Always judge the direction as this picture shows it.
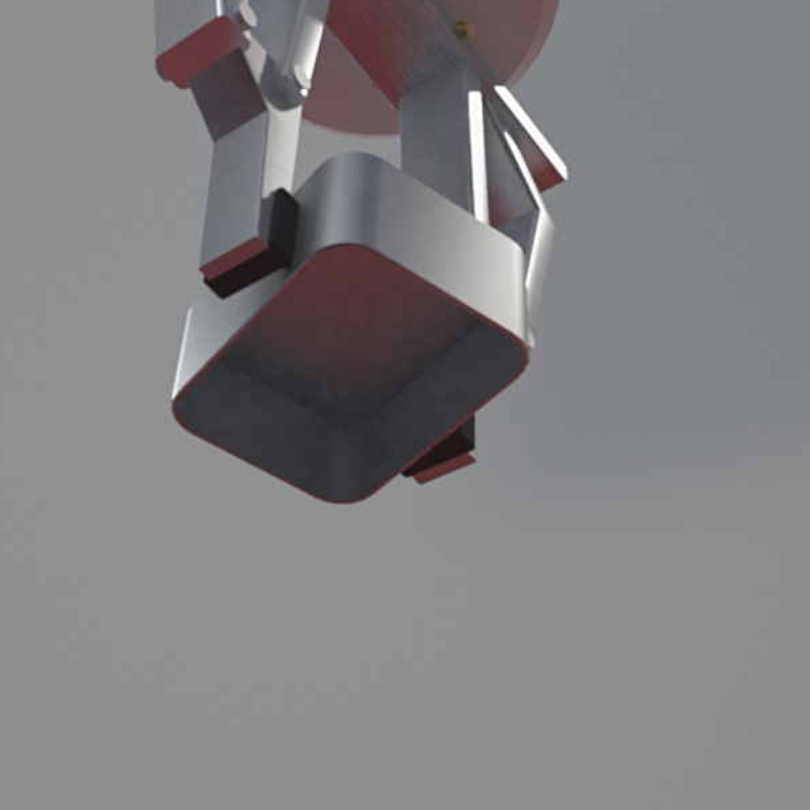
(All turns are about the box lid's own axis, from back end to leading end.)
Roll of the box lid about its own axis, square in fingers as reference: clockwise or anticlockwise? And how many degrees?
Anticlockwise, 17°
